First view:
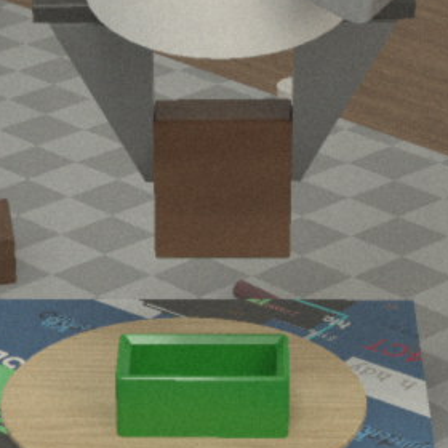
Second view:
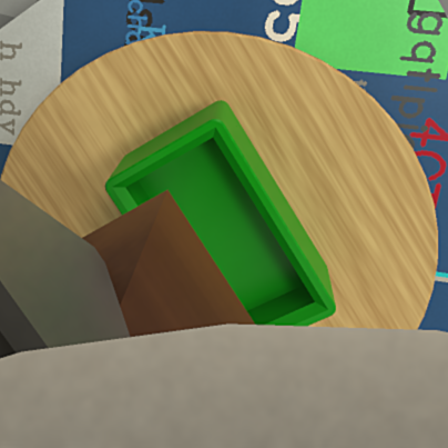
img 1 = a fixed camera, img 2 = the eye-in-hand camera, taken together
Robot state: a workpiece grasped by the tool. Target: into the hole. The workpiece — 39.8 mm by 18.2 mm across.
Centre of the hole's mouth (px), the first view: (203, 355)
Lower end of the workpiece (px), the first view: (222, 246)
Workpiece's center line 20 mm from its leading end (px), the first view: (222, 184)
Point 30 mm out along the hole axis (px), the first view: (202, 266)
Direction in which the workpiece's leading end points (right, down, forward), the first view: [0.04, 0.88, 0.48]
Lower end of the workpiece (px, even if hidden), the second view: (185, 307)
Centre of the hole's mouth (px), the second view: (219, 248)
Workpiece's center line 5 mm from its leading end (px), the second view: (182, 321)
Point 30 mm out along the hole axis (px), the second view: (209, 314)
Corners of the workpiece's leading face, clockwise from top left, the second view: (86, 239), (166, 194), (284, 374), (202, 408)
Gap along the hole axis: 35.9 mm
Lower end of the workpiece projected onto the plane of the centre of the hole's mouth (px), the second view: (202, 228)
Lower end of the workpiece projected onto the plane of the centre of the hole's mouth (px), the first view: (222, 354)

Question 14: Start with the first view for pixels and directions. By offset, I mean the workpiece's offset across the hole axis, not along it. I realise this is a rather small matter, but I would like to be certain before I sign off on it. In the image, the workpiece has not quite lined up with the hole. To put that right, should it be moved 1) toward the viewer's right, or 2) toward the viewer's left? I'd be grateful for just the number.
2

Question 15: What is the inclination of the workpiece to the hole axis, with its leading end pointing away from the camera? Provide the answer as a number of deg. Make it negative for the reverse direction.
0

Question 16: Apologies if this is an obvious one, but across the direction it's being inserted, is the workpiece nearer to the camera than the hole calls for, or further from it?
further

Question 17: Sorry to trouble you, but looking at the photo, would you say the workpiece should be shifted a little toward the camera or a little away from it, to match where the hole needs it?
toward
